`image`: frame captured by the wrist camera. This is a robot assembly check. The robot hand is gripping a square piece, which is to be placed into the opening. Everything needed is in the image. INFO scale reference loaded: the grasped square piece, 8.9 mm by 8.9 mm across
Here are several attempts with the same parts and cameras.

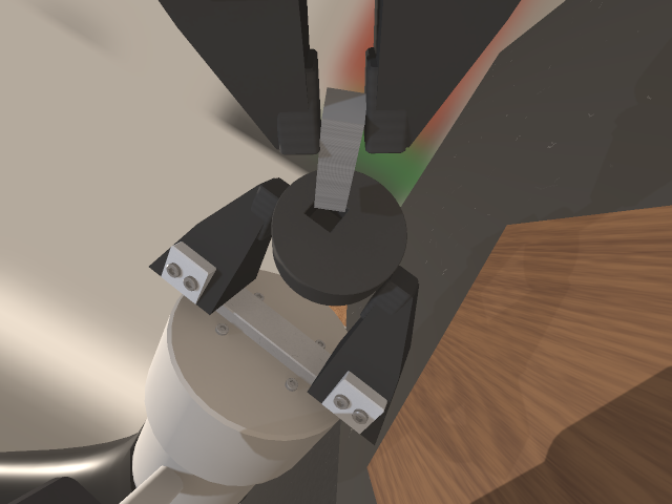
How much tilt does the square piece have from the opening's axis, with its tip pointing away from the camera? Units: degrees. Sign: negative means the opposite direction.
-5

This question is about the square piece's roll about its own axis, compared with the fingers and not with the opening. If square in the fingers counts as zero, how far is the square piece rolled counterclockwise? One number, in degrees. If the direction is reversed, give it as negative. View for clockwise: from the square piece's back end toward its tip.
-7

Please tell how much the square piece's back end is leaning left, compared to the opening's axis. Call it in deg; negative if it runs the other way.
4
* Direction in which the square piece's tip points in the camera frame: [-0.10, 0.43, 0.90]
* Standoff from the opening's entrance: 9.0 mm

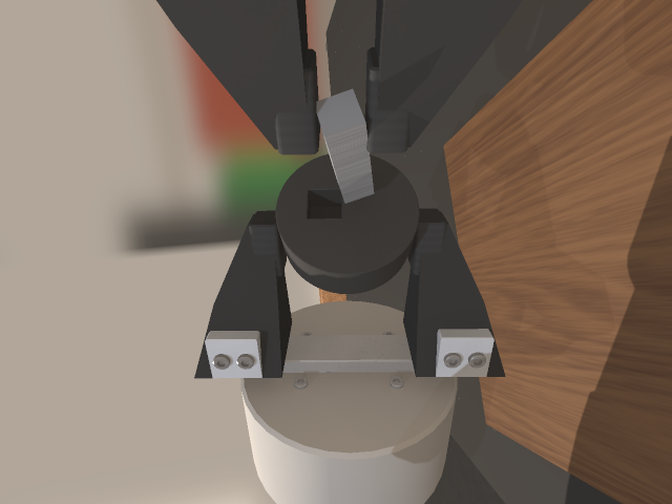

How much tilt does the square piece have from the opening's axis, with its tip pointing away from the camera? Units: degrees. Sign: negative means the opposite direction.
9

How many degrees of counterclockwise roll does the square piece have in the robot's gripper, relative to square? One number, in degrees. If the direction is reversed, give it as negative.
17

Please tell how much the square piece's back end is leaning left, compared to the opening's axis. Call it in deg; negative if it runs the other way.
7
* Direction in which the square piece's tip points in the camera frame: [0.14, 0.28, 0.95]
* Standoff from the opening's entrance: 3.3 mm

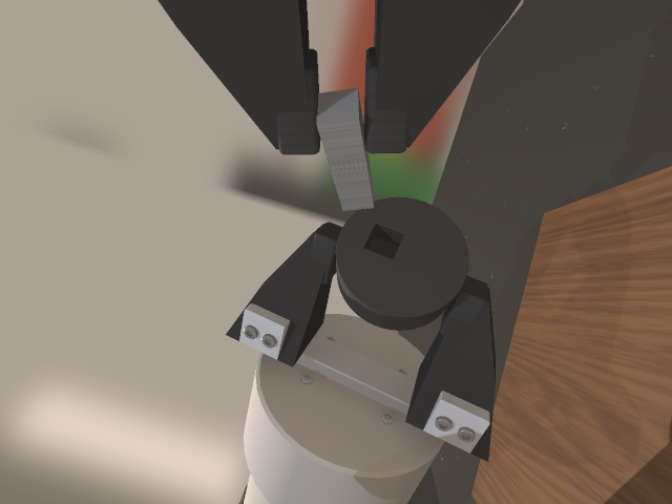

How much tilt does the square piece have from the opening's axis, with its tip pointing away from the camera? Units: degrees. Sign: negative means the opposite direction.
2

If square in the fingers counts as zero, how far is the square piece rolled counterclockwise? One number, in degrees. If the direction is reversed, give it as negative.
0

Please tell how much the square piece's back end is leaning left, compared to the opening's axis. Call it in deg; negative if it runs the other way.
9
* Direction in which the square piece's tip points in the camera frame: [0.18, 0.42, 0.89]
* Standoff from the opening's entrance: 17.8 mm

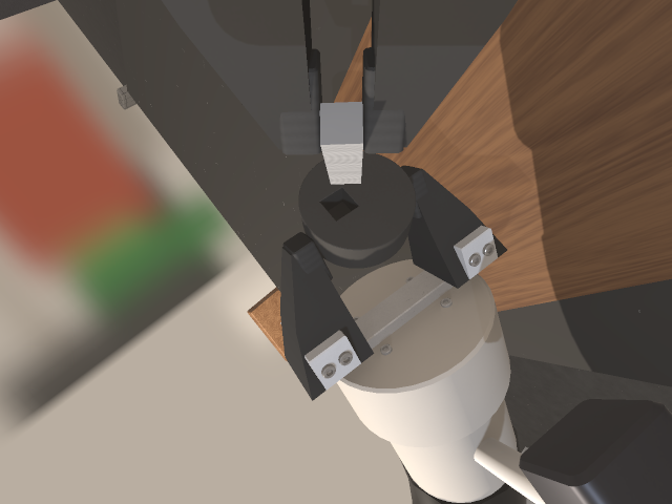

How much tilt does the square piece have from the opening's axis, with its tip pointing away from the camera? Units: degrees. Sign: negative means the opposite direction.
21

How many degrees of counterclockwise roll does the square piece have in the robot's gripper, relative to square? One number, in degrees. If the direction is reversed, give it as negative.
0

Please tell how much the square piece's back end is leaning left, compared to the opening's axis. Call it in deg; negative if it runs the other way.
1
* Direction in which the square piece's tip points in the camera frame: [0.05, 0.06, 1.00]
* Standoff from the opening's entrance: 24.9 mm

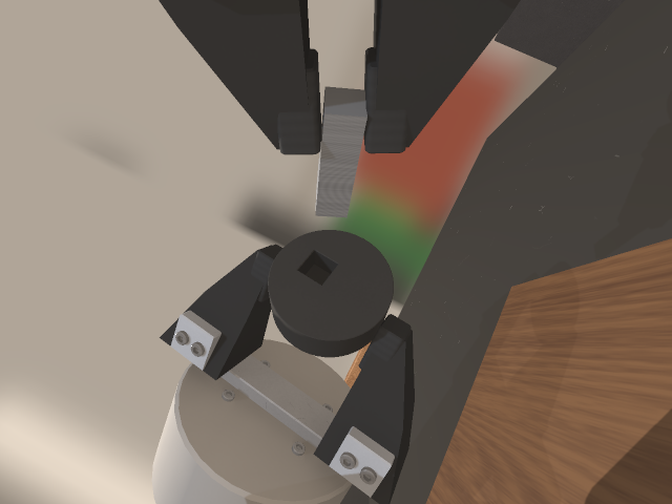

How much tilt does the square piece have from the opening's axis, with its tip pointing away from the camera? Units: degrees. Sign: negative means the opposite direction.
1

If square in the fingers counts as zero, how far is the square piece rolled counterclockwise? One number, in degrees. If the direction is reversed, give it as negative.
0

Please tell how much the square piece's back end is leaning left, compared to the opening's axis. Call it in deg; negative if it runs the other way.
-2
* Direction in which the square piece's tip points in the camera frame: [-0.10, 0.53, 0.84]
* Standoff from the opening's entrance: 28.7 mm

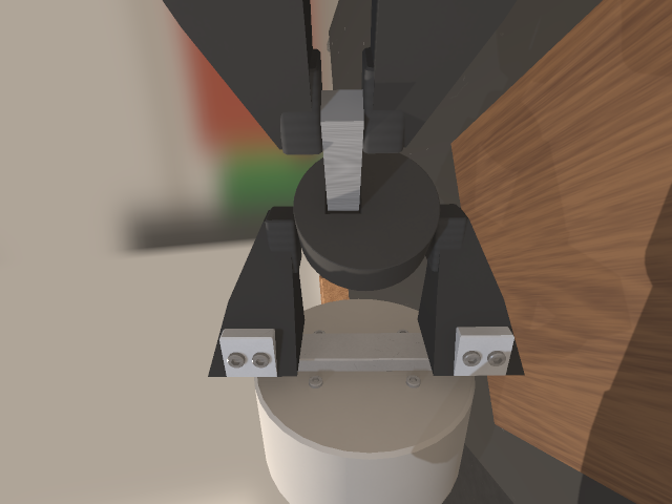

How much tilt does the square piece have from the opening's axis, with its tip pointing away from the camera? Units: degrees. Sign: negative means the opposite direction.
0

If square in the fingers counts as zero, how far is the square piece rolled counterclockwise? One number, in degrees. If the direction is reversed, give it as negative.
0

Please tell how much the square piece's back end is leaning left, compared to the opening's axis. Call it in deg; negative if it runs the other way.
0
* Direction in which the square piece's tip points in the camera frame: [0.02, 0.43, 0.90]
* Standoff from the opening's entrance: 0.4 mm

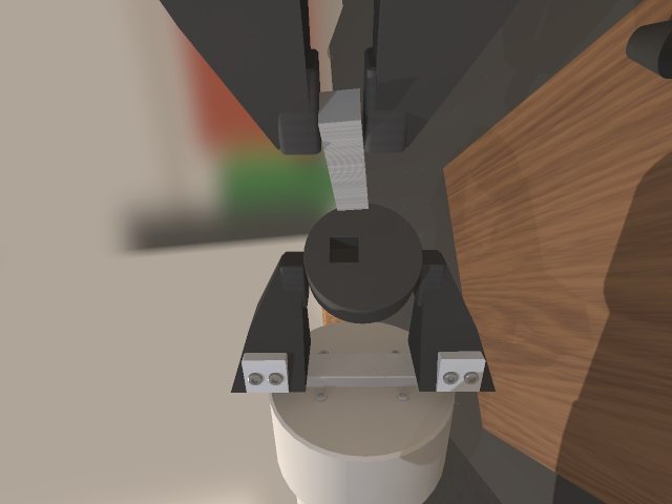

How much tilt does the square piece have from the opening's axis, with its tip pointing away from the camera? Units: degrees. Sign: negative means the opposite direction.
0

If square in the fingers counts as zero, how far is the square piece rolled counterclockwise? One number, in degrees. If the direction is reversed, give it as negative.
0

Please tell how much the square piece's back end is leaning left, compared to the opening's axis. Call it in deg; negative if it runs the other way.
5
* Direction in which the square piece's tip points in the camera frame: [0.12, 0.42, 0.90]
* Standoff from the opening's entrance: 30.2 mm

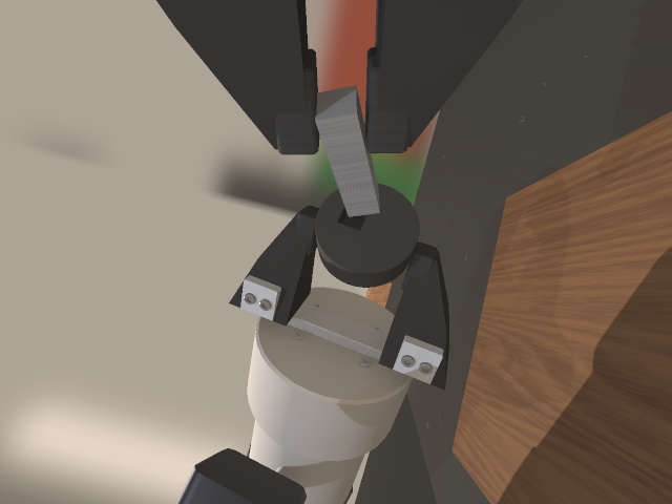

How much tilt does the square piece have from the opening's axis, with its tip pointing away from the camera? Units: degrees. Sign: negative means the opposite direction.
-5

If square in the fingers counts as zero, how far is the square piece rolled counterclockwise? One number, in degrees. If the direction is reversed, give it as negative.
-1

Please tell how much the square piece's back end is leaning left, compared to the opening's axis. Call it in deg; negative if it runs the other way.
12
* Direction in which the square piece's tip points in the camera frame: [0.23, 0.51, 0.83]
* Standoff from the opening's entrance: 43.4 mm
